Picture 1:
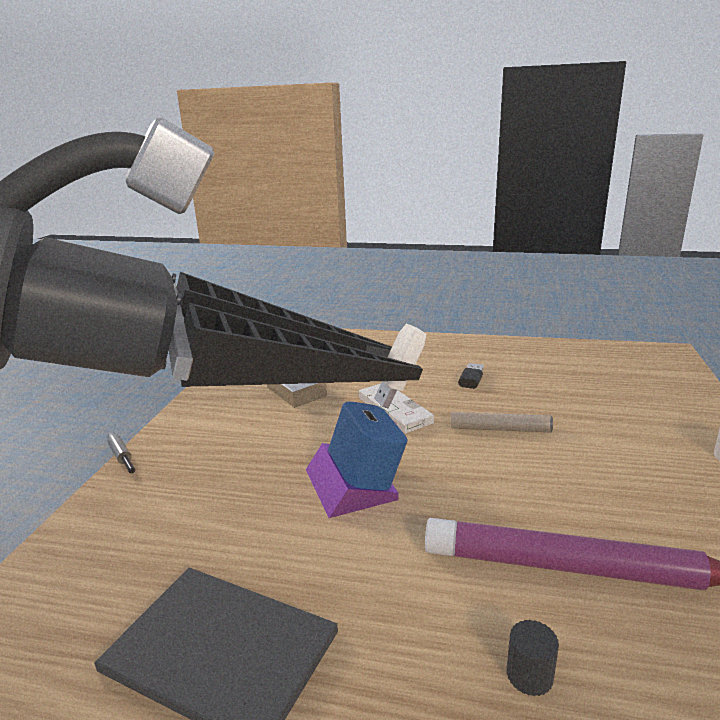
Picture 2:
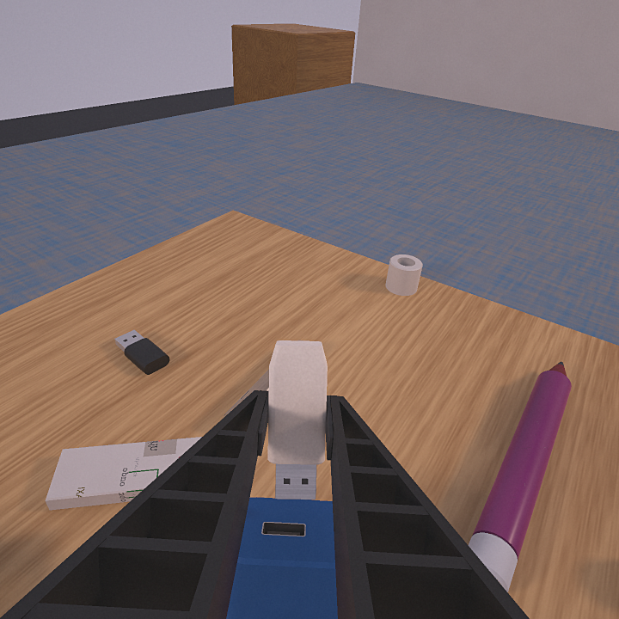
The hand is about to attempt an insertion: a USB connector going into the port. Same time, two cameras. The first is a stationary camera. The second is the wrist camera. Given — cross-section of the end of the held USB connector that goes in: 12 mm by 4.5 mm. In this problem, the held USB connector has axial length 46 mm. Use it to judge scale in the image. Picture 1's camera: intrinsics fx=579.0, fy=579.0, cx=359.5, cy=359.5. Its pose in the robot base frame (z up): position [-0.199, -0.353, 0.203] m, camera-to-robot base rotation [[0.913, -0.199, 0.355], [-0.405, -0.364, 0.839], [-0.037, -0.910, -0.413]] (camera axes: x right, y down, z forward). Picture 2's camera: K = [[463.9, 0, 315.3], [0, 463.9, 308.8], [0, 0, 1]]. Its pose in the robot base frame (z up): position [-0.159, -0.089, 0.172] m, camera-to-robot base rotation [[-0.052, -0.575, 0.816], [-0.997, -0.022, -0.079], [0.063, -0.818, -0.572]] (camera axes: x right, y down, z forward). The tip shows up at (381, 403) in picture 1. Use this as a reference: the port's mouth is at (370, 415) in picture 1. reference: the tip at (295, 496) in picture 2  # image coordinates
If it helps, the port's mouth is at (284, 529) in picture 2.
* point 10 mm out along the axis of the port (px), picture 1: (375, 399)
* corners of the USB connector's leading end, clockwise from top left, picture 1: (373, 398), (380, 400), (388, 408), (381, 406)
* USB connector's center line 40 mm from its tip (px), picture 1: (411, 338)
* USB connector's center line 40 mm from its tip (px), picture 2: (298, 364)
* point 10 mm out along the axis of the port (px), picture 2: (285, 499)
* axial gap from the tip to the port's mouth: 9.6 mm
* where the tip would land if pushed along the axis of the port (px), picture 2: (294, 523)
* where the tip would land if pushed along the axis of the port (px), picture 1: (375, 418)

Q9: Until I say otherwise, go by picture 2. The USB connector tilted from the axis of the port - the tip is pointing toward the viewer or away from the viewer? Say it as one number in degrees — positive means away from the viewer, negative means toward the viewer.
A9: -8

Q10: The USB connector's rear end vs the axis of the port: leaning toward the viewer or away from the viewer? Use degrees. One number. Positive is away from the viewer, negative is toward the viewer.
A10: 8

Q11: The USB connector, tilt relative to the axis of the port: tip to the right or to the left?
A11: right

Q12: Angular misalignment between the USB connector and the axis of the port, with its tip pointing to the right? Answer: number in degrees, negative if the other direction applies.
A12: 2

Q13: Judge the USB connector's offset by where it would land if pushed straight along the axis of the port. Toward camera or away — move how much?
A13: 2.6 mm toward the camera.

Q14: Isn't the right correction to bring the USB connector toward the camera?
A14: Yes

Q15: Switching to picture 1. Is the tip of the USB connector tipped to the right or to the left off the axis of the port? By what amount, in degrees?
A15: left, 6°

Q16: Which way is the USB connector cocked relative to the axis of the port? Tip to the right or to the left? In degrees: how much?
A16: left, 6°
